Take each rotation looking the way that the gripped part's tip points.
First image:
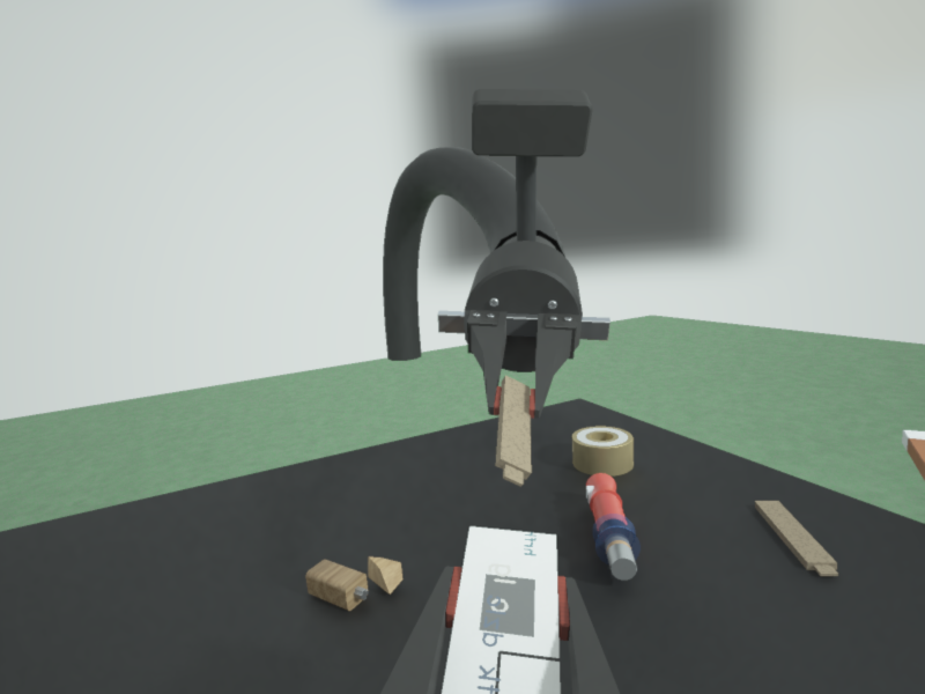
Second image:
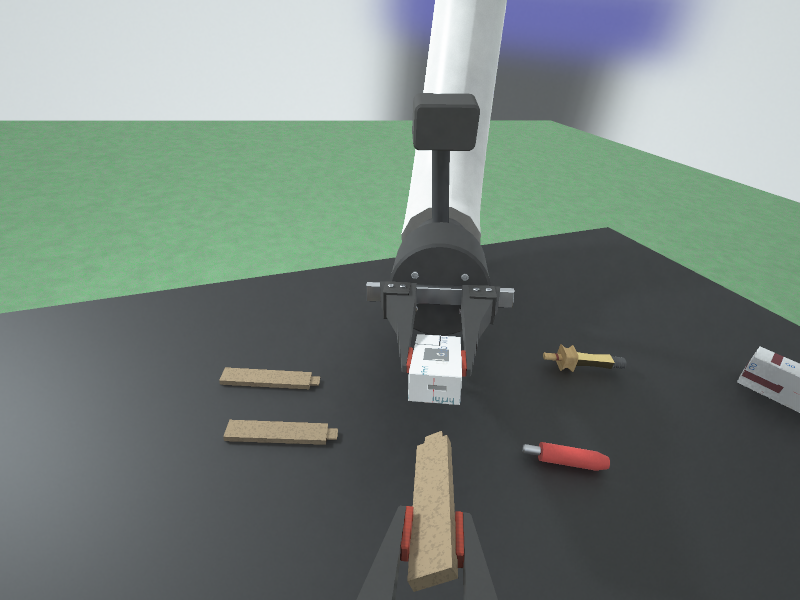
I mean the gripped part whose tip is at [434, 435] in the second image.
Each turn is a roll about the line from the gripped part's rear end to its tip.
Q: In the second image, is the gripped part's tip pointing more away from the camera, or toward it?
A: away
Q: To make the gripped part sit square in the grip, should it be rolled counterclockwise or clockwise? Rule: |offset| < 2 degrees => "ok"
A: clockwise
